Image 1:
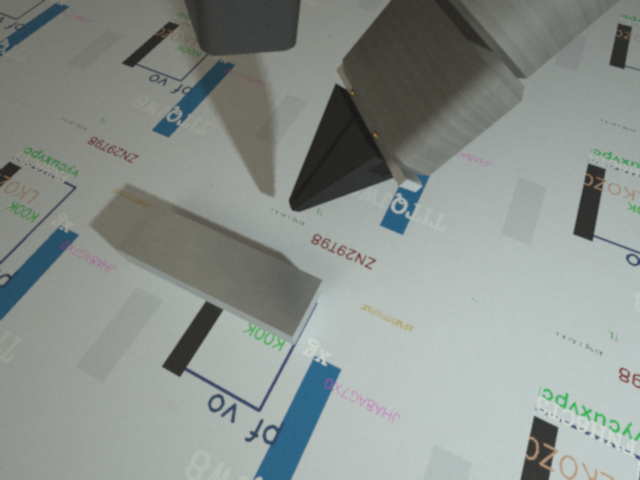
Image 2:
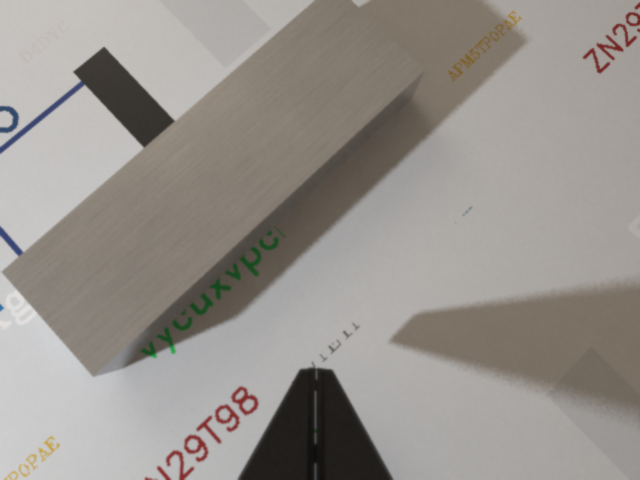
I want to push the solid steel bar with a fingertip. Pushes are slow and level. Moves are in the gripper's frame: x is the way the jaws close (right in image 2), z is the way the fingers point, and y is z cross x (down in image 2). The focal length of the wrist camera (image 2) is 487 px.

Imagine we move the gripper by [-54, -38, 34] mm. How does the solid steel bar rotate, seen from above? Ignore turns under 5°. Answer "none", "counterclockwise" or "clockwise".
clockwise

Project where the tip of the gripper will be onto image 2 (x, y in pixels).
[135, 194]

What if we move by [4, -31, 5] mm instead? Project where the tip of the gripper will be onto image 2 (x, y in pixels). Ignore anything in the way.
[334, 275]

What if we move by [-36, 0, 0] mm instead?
[187, 372]

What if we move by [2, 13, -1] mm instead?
[320, 409]
